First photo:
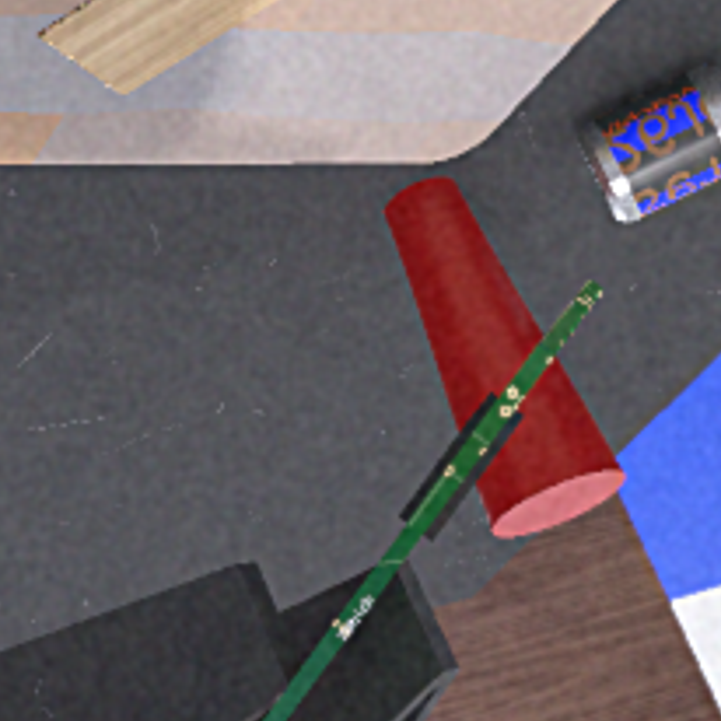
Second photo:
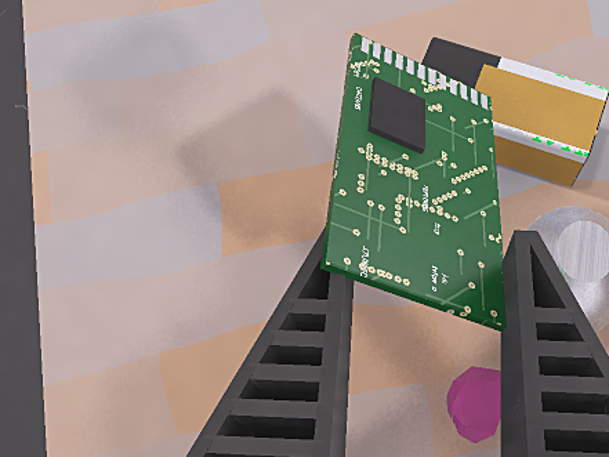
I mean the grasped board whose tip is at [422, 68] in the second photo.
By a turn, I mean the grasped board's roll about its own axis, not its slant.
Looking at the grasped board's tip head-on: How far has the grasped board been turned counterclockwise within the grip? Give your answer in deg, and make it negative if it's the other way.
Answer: 28
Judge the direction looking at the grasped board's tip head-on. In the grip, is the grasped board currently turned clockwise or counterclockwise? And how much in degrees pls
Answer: 28° counterclockwise
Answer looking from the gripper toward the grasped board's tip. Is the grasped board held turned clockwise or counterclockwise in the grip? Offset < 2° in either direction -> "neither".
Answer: clockwise
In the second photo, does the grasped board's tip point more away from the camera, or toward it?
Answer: away
